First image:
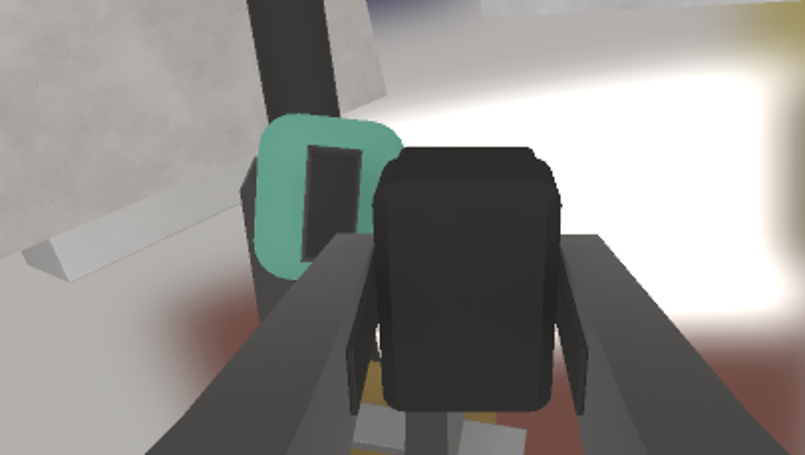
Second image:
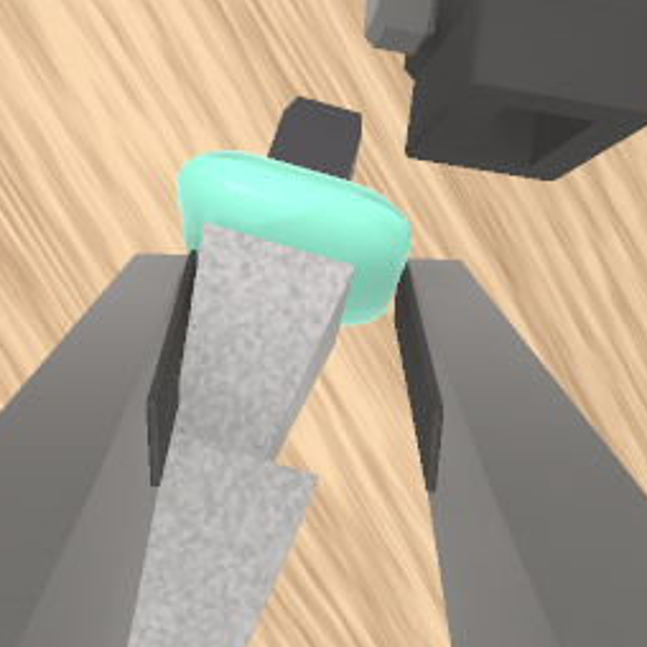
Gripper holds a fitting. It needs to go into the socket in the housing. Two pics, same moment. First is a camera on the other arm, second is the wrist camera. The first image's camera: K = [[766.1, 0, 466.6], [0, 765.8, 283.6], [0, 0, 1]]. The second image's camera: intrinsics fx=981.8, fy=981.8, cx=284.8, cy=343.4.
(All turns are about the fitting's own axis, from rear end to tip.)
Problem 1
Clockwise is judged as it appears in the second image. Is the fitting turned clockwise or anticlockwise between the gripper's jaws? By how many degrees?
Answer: clockwise, 2°
